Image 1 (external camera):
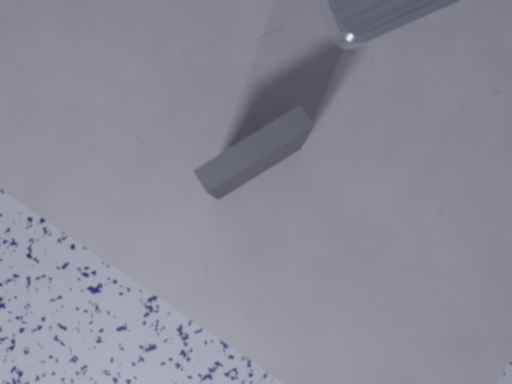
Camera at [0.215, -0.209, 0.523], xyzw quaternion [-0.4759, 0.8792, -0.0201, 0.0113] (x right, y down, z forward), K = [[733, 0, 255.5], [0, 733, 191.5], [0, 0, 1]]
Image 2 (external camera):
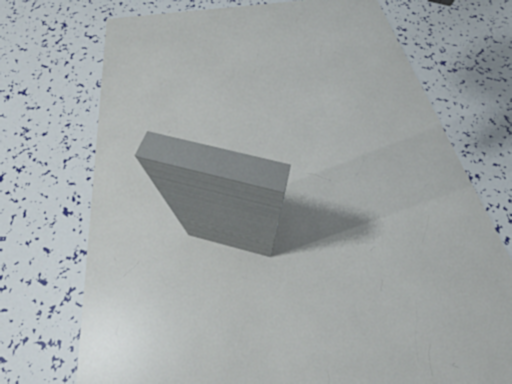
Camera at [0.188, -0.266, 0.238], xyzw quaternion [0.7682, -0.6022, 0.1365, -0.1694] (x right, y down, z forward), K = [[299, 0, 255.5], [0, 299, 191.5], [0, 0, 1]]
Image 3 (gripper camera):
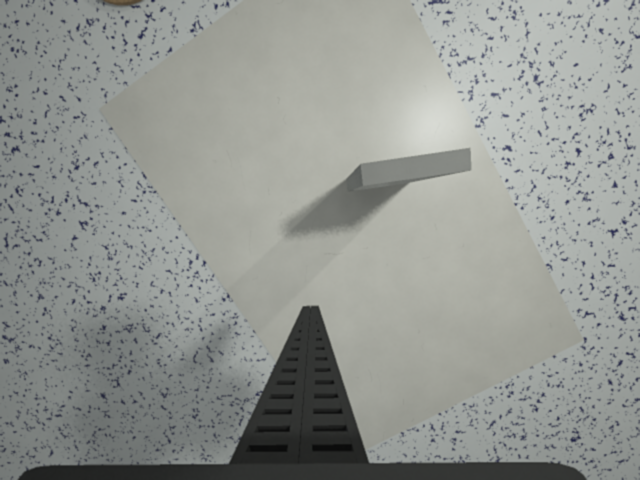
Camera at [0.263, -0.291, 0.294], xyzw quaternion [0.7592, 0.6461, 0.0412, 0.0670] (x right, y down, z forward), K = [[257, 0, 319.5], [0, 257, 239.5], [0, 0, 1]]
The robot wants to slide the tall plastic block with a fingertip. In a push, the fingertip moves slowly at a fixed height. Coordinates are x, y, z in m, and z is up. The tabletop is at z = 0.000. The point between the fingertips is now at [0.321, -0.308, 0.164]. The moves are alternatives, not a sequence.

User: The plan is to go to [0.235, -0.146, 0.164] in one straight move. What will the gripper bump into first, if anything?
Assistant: Nothing

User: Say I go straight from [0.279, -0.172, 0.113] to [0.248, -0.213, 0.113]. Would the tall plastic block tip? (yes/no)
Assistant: yes

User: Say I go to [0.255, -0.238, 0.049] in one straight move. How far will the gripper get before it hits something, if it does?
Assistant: About 0.132 m
